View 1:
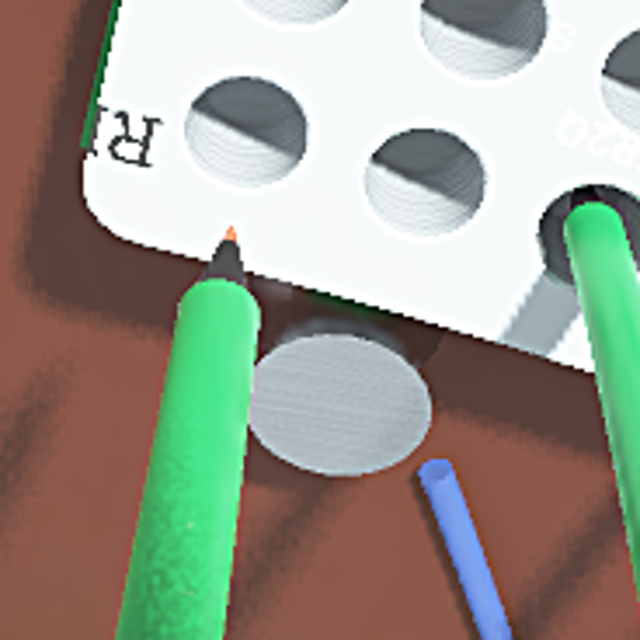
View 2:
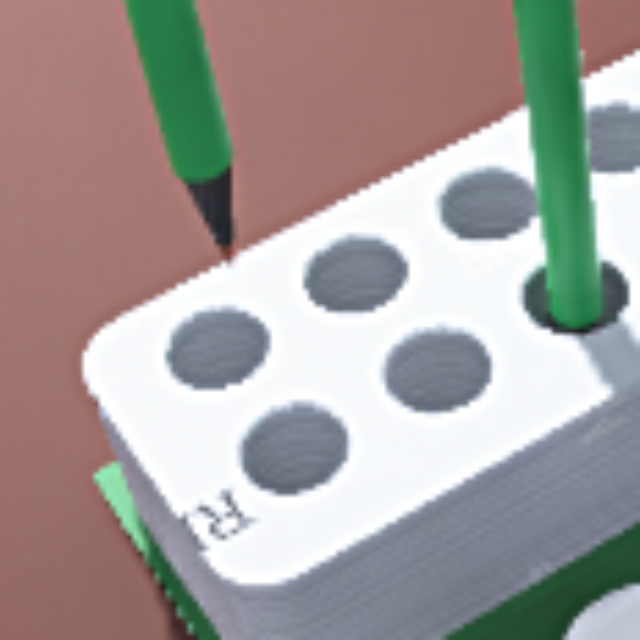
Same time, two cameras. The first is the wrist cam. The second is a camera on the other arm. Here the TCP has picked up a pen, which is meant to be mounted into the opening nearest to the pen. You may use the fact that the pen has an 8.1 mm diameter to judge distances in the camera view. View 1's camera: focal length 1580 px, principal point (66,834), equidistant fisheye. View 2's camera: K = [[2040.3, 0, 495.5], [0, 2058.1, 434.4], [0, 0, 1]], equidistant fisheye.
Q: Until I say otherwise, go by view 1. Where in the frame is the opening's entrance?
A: (245,135)
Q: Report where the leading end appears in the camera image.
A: (231,229)
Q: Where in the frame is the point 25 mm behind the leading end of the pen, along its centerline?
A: (214,344)
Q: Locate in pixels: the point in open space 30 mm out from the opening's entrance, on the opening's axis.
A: (231,238)
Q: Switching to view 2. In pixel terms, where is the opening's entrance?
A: (294,447)
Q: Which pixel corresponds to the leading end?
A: (232,266)
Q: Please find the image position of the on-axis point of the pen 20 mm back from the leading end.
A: (201,153)
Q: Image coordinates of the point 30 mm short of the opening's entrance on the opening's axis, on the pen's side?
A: (253,302)
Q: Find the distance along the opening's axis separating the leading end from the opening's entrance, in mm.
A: 34.2
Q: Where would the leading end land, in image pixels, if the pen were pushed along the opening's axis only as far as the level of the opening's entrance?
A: (279,434)
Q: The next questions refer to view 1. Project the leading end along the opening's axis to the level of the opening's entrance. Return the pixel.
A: (248,111)
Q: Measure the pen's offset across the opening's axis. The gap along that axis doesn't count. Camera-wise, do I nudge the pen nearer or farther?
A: farther
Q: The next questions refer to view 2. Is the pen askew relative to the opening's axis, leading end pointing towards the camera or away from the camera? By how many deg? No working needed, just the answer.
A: 0°
